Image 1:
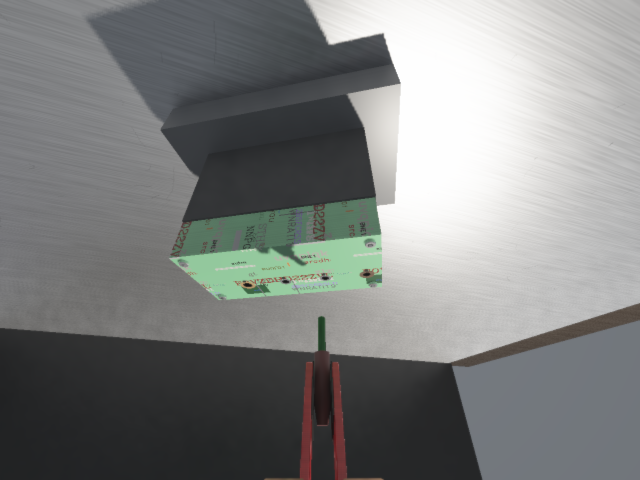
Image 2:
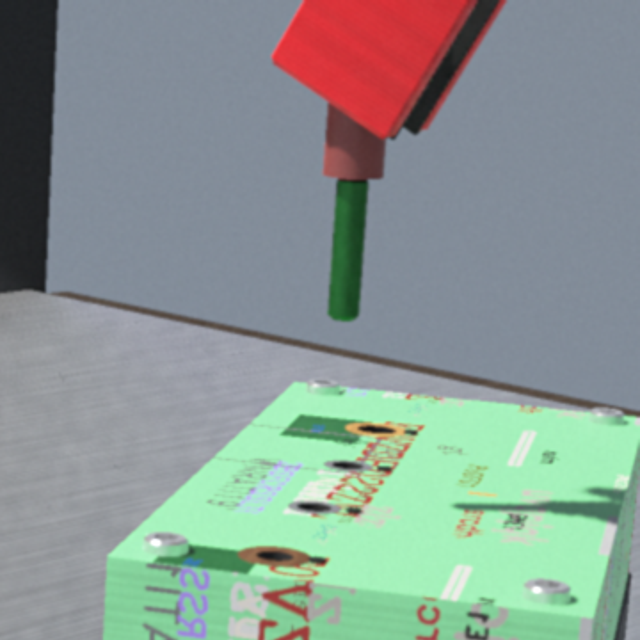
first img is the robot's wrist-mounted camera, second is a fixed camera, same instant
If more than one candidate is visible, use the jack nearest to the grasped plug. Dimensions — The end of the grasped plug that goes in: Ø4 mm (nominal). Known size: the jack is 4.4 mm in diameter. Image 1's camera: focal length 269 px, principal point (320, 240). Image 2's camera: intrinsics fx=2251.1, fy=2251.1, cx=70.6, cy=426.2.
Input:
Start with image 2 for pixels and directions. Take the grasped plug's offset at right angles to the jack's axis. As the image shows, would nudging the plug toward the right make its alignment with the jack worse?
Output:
Yes

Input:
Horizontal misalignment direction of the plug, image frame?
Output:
right
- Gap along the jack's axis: 24.1 mm
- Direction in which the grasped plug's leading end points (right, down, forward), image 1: [-0.01, -0.81, 0.59]

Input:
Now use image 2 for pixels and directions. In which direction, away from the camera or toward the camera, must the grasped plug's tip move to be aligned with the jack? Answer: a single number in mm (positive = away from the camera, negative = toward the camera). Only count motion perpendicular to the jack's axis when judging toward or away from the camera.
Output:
-1.8
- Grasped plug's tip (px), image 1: (321, 317)
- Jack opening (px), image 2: (314, 507)
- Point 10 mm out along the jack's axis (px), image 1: (325, 293)
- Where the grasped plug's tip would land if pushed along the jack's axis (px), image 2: (329, 505)
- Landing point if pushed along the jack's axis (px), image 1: (321, 277)
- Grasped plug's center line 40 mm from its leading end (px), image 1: (322, 404)
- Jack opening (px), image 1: (325, 278)
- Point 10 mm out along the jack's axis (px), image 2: (319, 430)

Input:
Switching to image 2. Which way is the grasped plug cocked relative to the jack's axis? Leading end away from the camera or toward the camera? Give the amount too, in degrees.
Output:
0°

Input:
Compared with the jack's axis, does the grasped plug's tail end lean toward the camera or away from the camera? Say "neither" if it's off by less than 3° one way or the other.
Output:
neither
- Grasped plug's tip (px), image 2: (342, 319)
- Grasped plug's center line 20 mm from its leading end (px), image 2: (354, 159)
